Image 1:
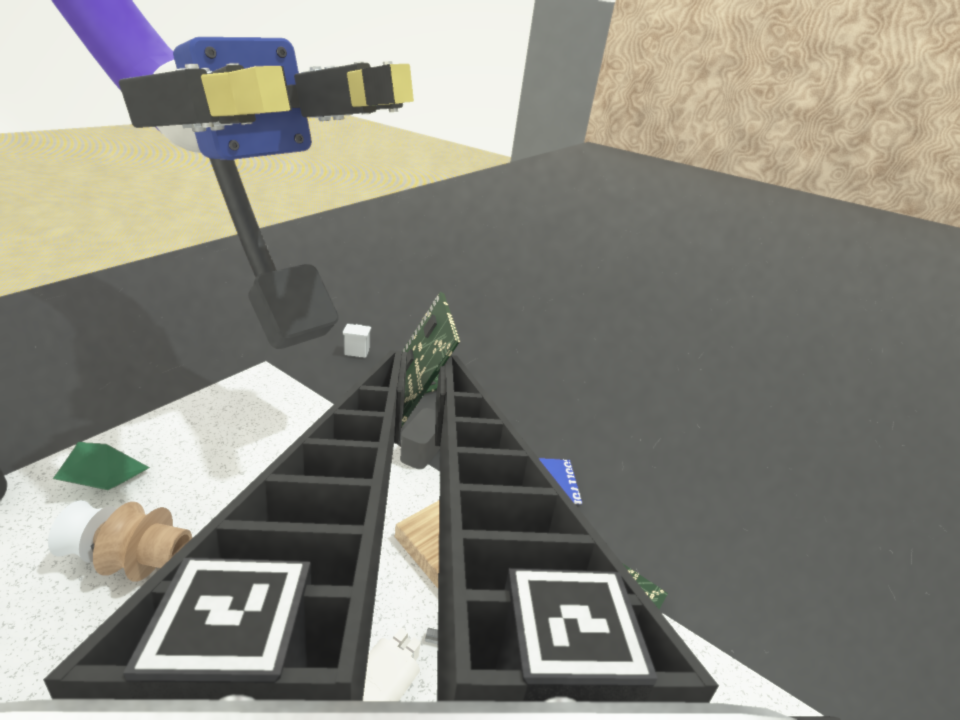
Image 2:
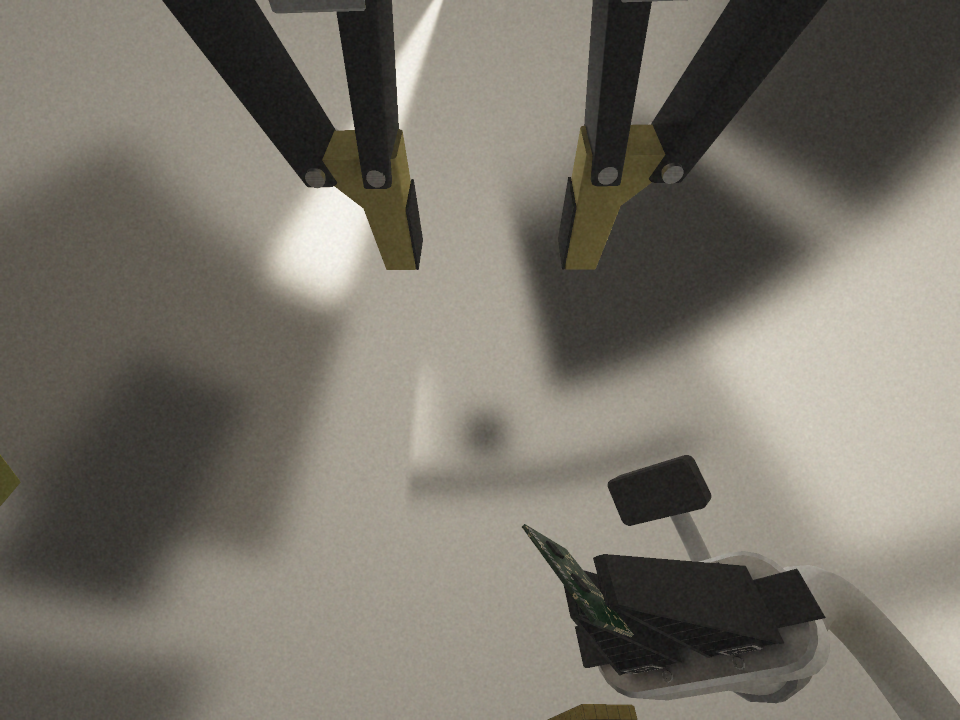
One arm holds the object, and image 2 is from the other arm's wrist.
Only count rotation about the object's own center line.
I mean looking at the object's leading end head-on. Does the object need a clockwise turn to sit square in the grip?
Yes
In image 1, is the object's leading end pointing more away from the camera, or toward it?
Away
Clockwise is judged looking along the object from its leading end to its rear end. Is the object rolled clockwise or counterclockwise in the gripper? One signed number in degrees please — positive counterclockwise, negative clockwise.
+27
